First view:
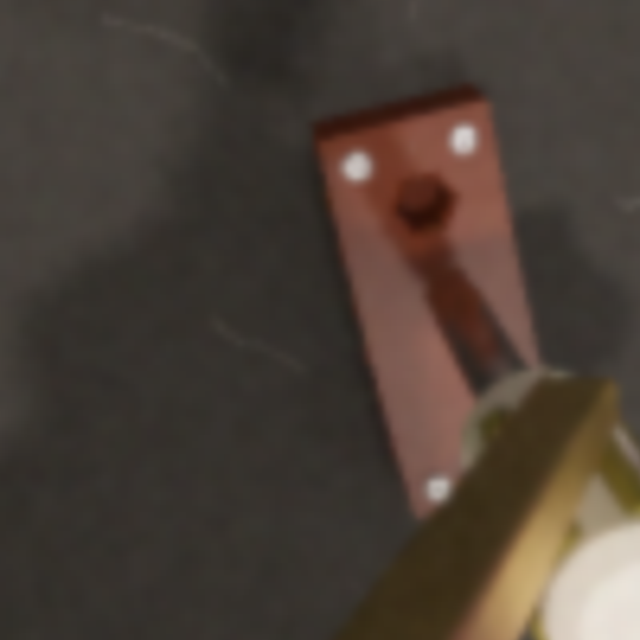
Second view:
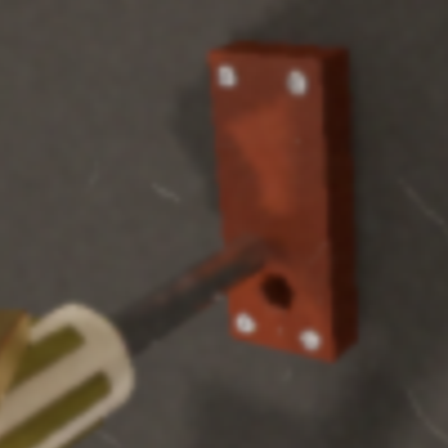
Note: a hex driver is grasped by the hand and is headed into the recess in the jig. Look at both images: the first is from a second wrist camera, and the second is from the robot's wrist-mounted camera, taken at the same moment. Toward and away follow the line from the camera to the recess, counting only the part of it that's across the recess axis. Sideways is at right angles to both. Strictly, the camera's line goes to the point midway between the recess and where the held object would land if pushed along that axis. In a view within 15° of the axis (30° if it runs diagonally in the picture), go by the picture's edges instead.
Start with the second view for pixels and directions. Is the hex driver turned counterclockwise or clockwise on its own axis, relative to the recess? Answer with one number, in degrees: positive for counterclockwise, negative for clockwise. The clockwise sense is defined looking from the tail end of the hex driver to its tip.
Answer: -3
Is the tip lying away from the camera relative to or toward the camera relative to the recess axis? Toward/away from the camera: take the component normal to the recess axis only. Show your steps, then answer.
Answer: The second view: tip at (256,249), recess at (274,293)
The first view: tip at (448,290), recess at (425,205)
Let g be the gap along the axis, d the offset away from the second view's camera, and s the offset downward in the second view
s ≈ -11.0 mm
In the second view it looks -2.4 mm out along the axis: 0.67 g + 0.74 d + 0.02 s = -2.4
In the first view it looks -3.9 mm across the axis (right is positive): 0.94 d - 0.35 s = -3.9
Solving: g = 5.9 mm, d = -8.2 mm
=> Toward
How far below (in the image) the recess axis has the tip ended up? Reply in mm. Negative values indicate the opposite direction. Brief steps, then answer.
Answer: Tip at (256,249), recess at (274,293)
Gap along the axis ≈ 6.0 mm
Pushed straight in, it lands at (270,240)
Its miss has a component of 45.9 px up in the image
Scale that way ≈ 4.17 px/mm
Offset = 45.9 / 4.17 = 11.0 mm
=> -11.0
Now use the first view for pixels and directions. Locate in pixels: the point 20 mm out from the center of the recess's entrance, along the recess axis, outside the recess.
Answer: (447,243)
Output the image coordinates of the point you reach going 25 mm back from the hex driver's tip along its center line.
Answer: (480,347)
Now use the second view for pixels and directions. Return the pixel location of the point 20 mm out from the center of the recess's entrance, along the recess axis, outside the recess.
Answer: (227,327)
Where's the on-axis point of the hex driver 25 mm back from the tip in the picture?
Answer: (191,291)
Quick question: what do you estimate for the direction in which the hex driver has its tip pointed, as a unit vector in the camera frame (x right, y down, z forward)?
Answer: [0.49, -0.33, 0.81]
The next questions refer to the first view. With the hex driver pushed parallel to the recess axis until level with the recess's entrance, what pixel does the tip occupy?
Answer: (442,277)
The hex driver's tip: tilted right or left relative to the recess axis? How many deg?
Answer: 0°
